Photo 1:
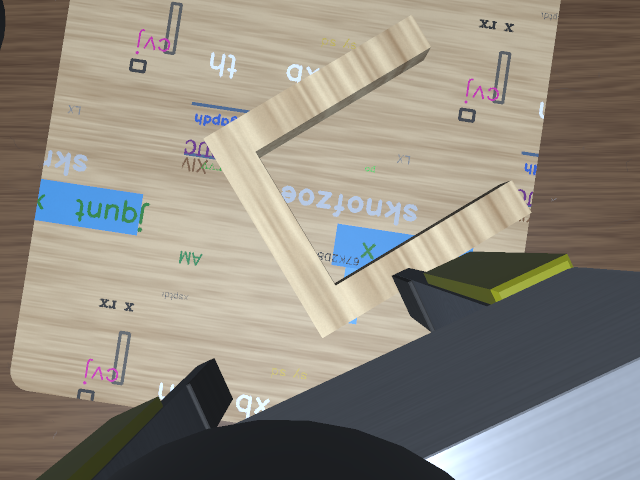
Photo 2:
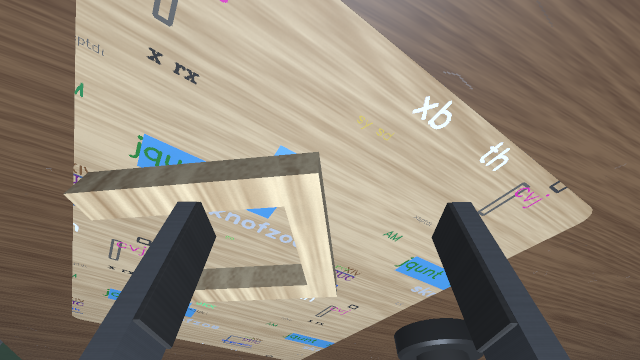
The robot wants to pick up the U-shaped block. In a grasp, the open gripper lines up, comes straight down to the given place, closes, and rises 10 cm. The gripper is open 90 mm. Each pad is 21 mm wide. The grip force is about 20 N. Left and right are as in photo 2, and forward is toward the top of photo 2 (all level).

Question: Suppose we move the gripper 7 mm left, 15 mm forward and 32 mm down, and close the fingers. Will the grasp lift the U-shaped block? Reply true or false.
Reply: false
